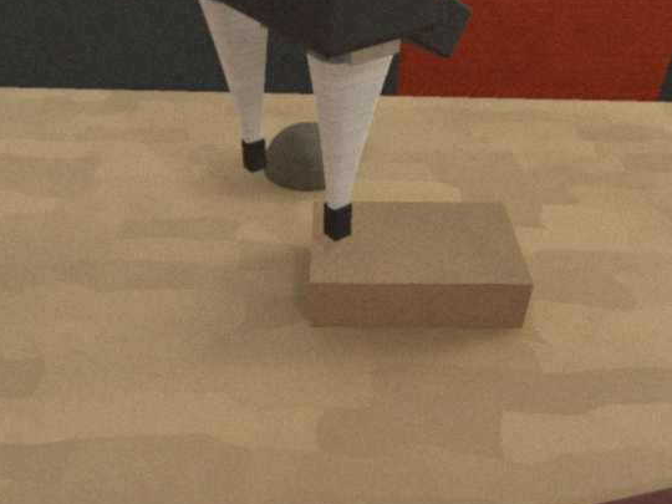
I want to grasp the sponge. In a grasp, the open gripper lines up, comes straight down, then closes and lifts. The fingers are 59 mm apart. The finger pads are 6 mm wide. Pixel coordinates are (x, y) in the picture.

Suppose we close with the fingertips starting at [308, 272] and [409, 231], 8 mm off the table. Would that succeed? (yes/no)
no
